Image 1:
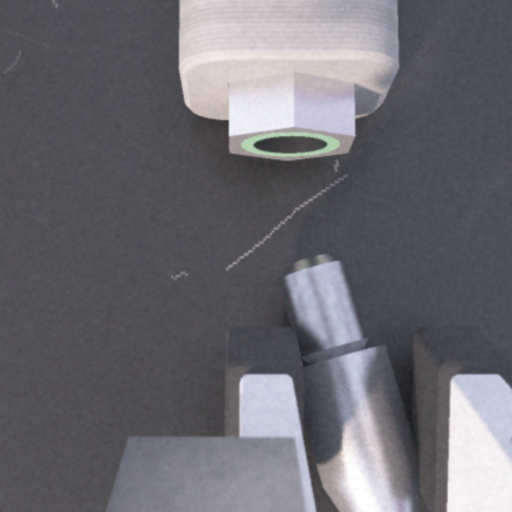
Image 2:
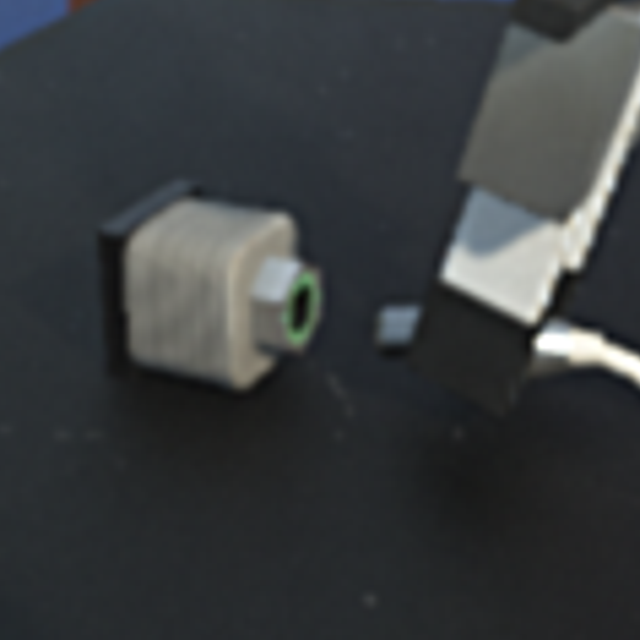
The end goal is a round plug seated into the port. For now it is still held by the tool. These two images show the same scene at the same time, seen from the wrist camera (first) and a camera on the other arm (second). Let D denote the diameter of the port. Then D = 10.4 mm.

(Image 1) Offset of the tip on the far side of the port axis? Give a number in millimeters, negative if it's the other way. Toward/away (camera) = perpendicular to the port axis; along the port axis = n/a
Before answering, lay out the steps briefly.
Image 1: tip at (308, 260), port at (290, 144)
Image 2: tip at (378, 332), port at (301, 308)
Let g be the gap along the axis, d the offset away from image 1's camera, and s the offset to the right in image 1
s ≈ 2.4 mm
In image 1 it looks 16.1 mm out along the axis: 0.97 g + 0.24 d = 16.1
In image 2 it looks 1.6 mm across the axis (down is positive): 0.85 d - 0.52 s = 1.6
Solving: g = 15.8 mm, d = 3.4 mm
Answer: 3.4
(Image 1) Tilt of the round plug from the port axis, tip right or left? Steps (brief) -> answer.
Tip at (308, 260)
30 mm back along its center line: (371, 473)
If it were straight, that would be at (311, 481)
The difference has a component of 60.1 px right
At about 7.45 px/mm, that's 60.1 / 7.45 = 8.1 mm
Its tail end leans asin(8.1 / 30) = 16° that way, so its tip points left
Answer: Left
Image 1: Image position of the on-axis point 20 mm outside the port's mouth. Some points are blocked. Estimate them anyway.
(291, 288)
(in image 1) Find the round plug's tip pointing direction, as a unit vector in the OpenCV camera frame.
[-0.27, -0.95, 0.15]
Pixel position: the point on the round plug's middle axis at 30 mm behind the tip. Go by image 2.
(532, 344)
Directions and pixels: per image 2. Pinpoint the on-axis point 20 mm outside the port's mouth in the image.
(393, 327)
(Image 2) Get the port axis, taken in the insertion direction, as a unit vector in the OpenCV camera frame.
[-0.88, -0.12, 0.47]
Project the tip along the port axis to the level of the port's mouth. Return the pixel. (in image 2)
(307, 317)
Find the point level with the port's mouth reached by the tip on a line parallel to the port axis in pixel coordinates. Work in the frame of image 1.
(307, 150)
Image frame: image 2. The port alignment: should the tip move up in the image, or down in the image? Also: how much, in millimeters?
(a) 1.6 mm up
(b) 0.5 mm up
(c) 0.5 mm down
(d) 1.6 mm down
a
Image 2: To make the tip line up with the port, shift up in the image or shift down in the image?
Up
